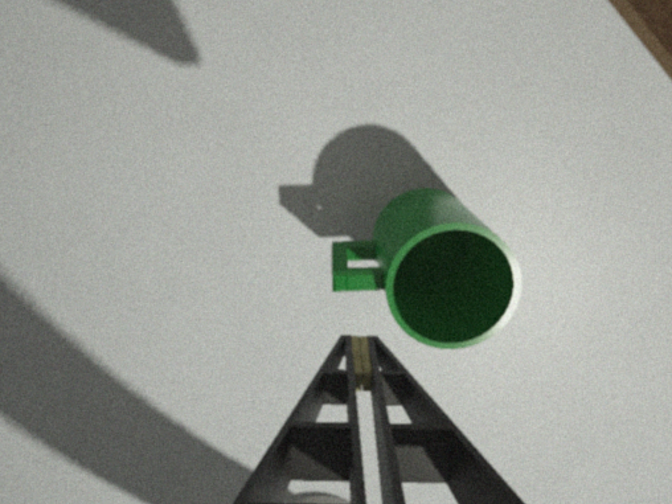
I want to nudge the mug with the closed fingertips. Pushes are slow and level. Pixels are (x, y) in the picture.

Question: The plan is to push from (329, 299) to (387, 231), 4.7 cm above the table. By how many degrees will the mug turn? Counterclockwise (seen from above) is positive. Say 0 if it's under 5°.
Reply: -40
